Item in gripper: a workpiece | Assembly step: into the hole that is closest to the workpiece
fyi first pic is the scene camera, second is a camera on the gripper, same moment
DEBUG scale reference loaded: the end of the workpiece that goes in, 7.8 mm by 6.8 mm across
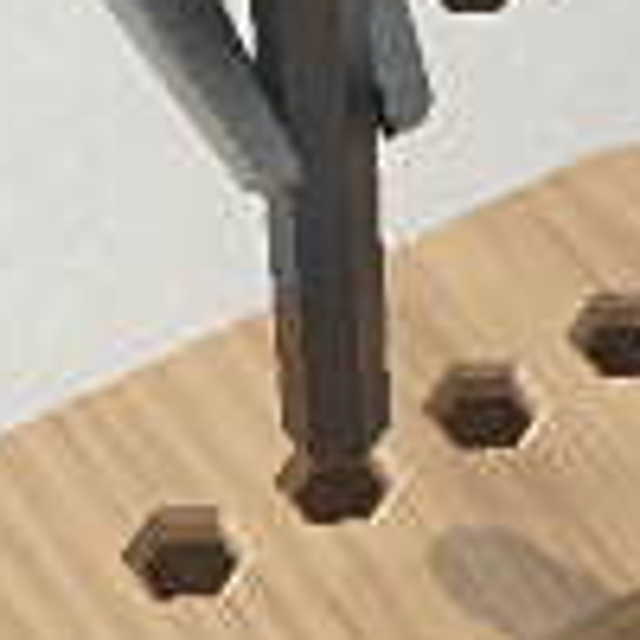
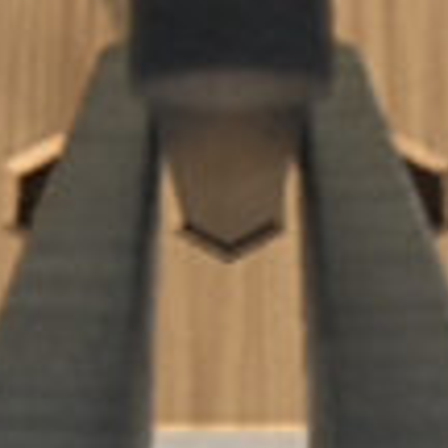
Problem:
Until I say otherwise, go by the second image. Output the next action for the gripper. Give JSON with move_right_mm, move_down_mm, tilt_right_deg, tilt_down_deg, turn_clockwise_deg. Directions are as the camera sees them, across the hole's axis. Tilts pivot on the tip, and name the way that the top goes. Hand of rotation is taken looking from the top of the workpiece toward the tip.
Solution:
{"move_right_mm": 0.0, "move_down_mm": 0.0, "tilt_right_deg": 0, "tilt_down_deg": 0, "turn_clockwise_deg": 0}
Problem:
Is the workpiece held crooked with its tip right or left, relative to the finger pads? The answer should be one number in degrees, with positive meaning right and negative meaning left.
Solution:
0
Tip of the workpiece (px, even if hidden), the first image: (337, 431)
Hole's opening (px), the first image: (339, 478)
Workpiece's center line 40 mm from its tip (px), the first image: (312, 38)
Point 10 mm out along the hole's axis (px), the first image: (334, 389)
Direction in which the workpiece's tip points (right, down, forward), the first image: [0.00, 0.70, 0.72]
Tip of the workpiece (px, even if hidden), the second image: (228, 191)
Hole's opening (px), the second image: (228, 199)
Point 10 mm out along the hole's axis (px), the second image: (228, 184)
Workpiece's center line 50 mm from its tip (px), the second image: (230, 63)
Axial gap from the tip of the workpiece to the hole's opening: 5 mm
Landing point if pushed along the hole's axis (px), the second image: (228, 199)
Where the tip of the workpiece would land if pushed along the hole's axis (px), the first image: (339, 478)
